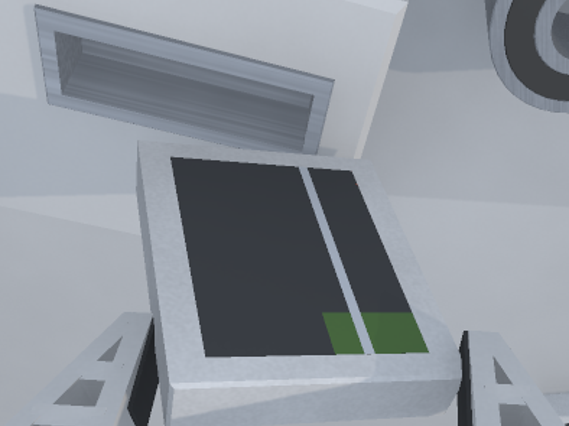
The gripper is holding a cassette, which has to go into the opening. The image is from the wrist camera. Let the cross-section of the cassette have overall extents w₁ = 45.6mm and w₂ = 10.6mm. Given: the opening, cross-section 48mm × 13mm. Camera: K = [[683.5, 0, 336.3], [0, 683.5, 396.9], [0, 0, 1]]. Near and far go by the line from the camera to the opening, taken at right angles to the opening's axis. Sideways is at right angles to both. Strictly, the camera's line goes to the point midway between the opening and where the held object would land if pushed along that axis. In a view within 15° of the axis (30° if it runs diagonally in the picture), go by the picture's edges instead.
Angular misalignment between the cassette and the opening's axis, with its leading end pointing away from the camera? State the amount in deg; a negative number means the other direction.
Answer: 9
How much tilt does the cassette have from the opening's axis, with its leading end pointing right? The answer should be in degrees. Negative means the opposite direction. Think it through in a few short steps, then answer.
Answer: Leading end at (256, 172)
50 mm back along its center line: (311, 363)
If it were straight, that would be at (213, 379)
The difference has a component of 86.9 px right
At about 6.35 px/mm, that's 86.9 / 6.35 = 13.7 mm
Its rear end leans asin(13.7 / 50) = 16° that way, so its leading end points left
Answer: -16
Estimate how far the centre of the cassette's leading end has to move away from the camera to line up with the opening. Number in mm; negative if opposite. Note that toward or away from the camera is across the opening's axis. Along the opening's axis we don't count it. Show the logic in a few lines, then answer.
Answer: Leading end at (256, 172), opening at (186, 95)
Gap along the axis ≈ 8.8 mm
Pushed straight in, it lands at (261, 144)
Its miss has a component of 21.9 px away from the camera
Scale that way ≈ 4.26 px/mm
Offset = 21.9 / 4.26 = 5.1 mm
Answer: -5.1
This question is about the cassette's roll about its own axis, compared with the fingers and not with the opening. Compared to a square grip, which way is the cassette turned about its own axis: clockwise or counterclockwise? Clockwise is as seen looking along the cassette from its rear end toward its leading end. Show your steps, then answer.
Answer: Across its leading end, its midline runs from (139, 164) to (360, 180)
Square in the fingers, that would run from (142, 189) to (364, 157)
So it's rolled about 14° clockwise
Answer: Clockwise
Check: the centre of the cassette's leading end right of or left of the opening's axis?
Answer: Right
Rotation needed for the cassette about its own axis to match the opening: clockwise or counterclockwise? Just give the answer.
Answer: Counterclockwise
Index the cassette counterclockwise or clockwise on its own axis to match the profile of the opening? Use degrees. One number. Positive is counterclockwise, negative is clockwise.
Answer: 2
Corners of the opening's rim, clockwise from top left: (53, 30), (314, 95), (302, 151), (61, 94)
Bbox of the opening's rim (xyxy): [53, 30, 314, 151]
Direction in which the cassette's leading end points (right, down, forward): [-0.24, -0.78, 0.57]
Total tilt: 18°
